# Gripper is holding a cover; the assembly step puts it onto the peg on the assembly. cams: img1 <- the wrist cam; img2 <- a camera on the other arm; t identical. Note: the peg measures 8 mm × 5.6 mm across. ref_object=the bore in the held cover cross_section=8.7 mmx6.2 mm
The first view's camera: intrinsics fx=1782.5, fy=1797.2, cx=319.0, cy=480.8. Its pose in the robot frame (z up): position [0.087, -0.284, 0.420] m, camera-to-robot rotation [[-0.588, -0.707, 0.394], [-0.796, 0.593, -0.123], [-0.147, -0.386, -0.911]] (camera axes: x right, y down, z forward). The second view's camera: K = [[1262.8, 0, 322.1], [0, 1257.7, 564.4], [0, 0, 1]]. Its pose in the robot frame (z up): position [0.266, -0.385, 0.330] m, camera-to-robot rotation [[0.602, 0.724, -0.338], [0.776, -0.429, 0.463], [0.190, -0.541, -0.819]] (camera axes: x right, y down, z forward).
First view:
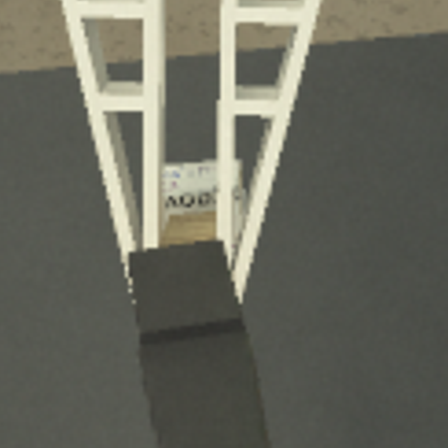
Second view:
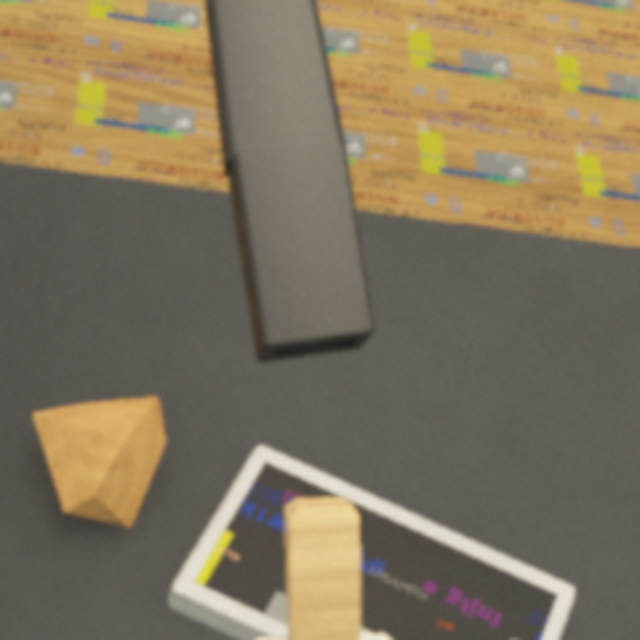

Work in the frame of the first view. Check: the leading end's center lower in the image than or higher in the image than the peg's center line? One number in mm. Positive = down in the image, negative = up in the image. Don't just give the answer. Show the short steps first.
Leading end at (179, 278), peg at (180, 283)
Gap along the axis ≈ 18.4 mm
Pushed straight on, it lands at (184, 258)
Its miss has a component of 24.3 px up in the image
Scale that way ≈ 7.48 px/mm
Offset = 24.3 / 7.48 = 3.2 mm
Answer: -3.2

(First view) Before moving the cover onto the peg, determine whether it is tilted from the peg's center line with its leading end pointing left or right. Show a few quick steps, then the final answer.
Leading end at (179, 278)
30 mm back along its center line: (205, 405)
If it were straight, that would be at (167, 317)
The difference has a component of 35.3 px right
At about 9.17 px/mm, that's 35.3 / 9.17 = 3.8 mm
Its back end leans asin(3.8 / 30) = 7° that way, so its leading end points left
Answer: left

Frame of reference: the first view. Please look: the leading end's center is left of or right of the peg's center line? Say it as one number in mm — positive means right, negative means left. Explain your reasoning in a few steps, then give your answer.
Leading end at (179, 278), peg at (180, 283)
Gap along the axis ≈ 18.4 mm
Pushed straight on, it lands at (184, 258)
Its miss has a component of 4.1 px right
Scale that way ≈ 7.45 px/mm
Offset = 4.1 / 7.45 = 0.6 mm
Answer: +0.6

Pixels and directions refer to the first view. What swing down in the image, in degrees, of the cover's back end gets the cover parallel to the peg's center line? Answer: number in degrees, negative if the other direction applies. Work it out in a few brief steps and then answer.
Leading end at (179, 278)
30 mm back along its center line: (205, 405)
If it were straight, that would be at (167, 317)
The difference has a component of 91.6 px down in the image
At about 9.09 px/mm, that's 91.6 / 9.09 = 10.1 mm
Its back end leans asin(10.1 / 30) = 20° that way, so its leading end points up in the image
Answer: -20
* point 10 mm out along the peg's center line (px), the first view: (177, 294)
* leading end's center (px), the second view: (314, 348)
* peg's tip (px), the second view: (321, 502)
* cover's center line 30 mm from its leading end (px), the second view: (271, 75)
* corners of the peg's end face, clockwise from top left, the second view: (295, 499), (343, 497), (347, 504), (298, 507)
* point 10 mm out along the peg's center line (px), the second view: (319, 417)
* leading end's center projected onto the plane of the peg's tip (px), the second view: (317, 510)

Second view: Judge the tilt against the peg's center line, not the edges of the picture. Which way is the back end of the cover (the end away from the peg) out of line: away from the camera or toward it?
Away from the camera

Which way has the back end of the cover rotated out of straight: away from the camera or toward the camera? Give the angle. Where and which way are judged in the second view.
Away from the camera, 20°
